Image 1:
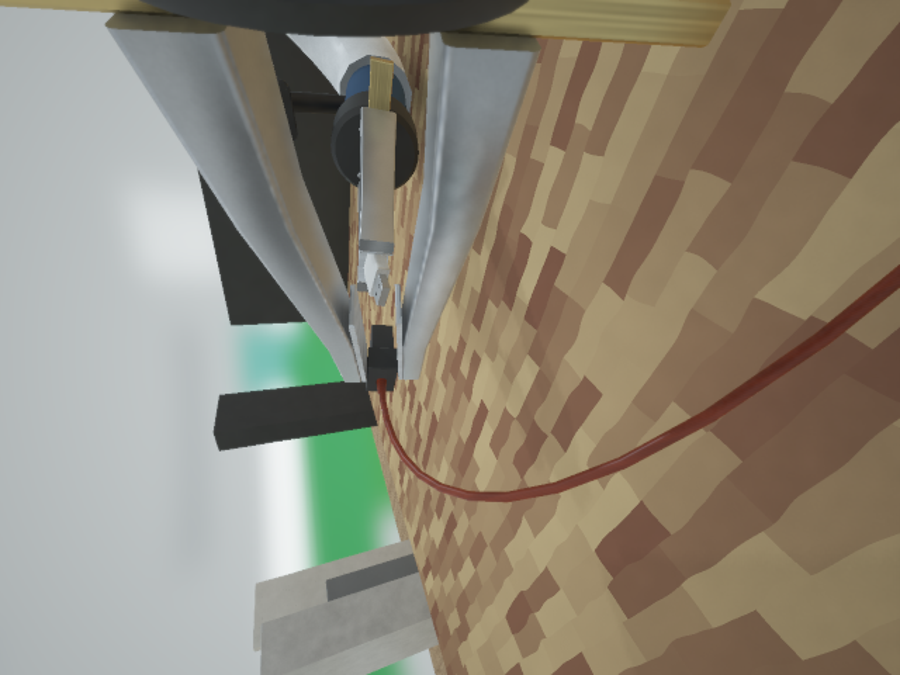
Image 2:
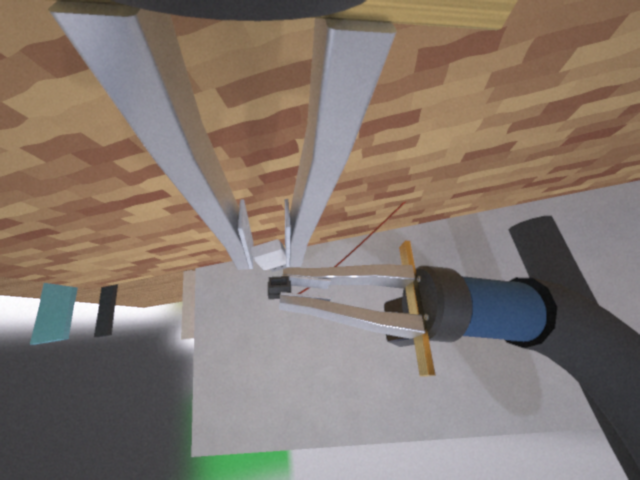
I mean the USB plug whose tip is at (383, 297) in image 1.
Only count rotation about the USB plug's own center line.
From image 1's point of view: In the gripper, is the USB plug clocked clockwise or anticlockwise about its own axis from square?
Clockwise
